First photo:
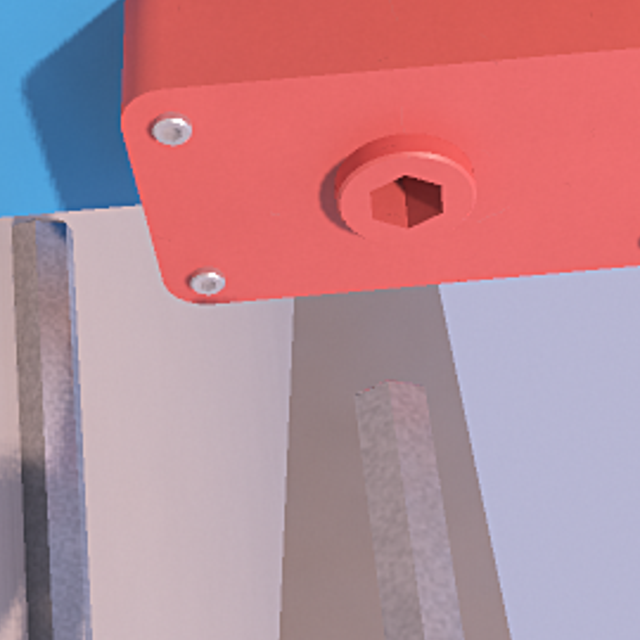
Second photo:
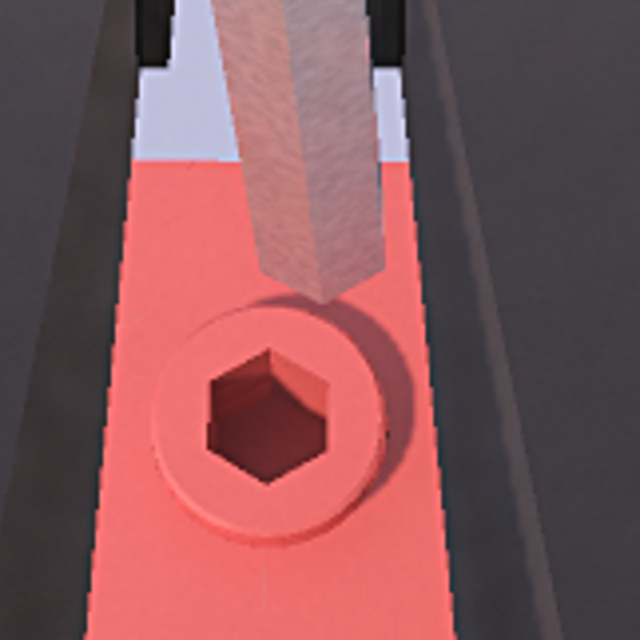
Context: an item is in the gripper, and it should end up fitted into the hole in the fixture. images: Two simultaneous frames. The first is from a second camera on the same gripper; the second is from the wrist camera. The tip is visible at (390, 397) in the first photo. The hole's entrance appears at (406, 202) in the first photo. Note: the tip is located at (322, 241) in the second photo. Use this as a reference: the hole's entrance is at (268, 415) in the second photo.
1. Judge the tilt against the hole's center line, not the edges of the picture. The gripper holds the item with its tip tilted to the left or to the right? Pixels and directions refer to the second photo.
The tip is tilted to the right.

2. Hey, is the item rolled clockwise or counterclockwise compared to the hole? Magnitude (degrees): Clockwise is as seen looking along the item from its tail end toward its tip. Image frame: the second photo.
1° counterclockwise

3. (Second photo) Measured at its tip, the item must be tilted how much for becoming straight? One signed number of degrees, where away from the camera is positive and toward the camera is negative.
+4°

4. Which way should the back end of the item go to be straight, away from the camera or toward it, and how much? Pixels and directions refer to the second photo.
Toward the camera, 4 degrees.

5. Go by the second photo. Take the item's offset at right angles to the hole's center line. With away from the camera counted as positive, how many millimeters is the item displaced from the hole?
3.3 mm

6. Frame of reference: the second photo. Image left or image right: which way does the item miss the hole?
Image right

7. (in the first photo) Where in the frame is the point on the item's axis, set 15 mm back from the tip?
(408, 523)

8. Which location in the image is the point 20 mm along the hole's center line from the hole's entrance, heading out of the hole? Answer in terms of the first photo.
(422, 343)

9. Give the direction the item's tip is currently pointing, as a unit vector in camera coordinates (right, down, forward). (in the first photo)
[-0.13, -0.84, 0.53]

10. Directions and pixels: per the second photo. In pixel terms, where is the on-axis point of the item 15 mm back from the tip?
(308, 129)

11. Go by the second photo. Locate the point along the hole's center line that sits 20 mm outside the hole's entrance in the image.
(258, 320)

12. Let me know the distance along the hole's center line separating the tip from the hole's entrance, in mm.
24.0

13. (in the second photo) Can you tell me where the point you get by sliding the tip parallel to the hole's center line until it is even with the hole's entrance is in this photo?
(327, 364)

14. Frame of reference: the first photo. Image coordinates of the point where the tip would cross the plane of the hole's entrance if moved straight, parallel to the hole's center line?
(373, 226)

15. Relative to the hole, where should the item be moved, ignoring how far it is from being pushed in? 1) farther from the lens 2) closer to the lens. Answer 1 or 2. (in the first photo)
2
